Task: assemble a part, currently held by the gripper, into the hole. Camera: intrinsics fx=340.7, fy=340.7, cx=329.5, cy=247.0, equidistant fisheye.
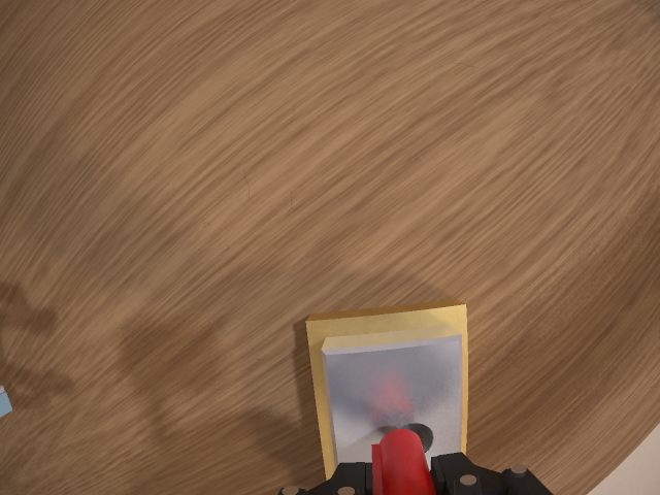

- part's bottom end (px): (400, 446)
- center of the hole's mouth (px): (412, 440)
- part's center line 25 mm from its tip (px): (407, 487)
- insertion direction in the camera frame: [0.09, 0.00, 1.00]
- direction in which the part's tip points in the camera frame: [0.09, 0.00, 1.00]
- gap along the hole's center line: 8.1 mm
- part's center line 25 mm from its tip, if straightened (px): (407, 486)
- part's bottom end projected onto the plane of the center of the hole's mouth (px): (398, 435)

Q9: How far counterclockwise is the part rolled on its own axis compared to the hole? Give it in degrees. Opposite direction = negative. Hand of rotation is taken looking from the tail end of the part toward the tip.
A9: -1

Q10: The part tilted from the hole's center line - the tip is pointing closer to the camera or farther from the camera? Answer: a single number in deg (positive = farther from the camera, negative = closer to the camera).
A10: 0

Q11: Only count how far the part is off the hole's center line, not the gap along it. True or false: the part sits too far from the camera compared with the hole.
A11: False
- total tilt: 0°
